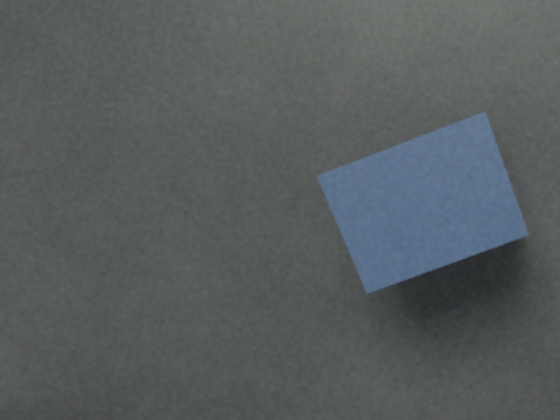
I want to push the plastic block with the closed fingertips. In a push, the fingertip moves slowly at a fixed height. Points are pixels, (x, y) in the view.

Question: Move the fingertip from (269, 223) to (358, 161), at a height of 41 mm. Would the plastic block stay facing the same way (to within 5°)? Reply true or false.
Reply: false
